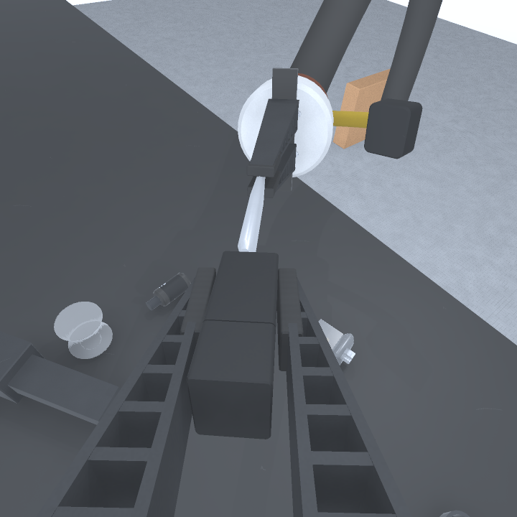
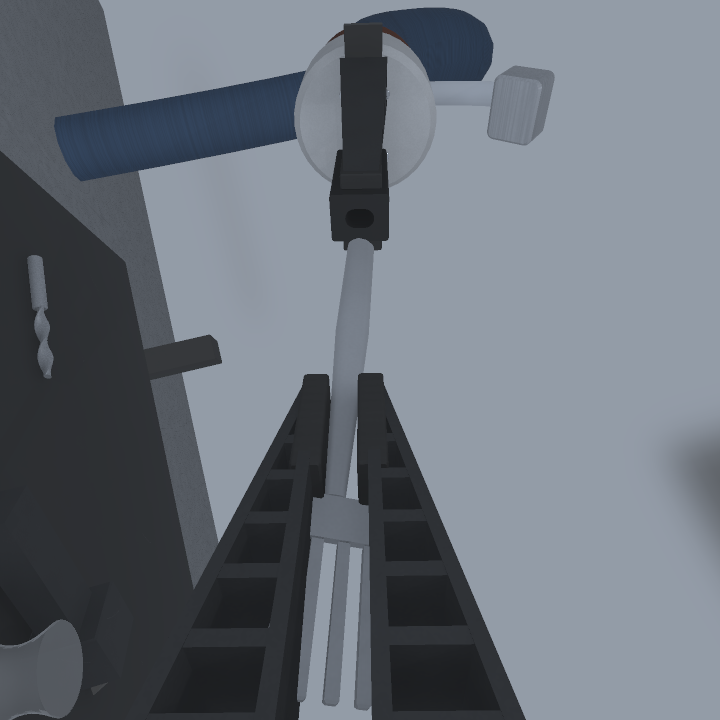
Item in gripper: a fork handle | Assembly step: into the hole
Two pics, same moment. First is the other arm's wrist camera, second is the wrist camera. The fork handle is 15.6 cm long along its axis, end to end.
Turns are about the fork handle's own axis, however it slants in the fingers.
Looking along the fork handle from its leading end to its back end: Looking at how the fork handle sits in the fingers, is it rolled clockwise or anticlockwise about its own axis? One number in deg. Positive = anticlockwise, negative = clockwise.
+14
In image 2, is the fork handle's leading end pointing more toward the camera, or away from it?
away
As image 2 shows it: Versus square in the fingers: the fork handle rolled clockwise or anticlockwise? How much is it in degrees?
14° clockwise
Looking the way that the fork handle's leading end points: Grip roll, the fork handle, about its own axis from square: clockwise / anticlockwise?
clockwise
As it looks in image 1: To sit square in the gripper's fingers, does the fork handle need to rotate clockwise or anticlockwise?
clockwise
